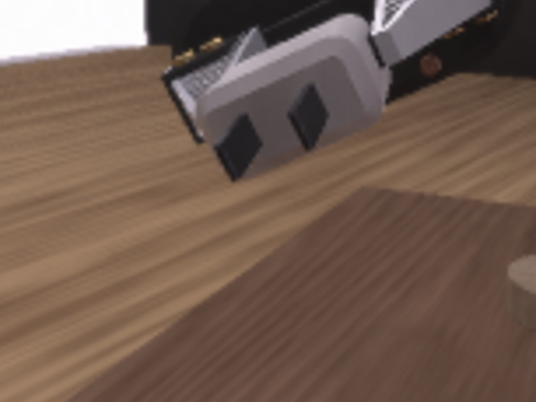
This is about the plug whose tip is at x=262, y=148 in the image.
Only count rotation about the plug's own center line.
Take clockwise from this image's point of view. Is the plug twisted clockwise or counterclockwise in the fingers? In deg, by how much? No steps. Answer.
0 degrees
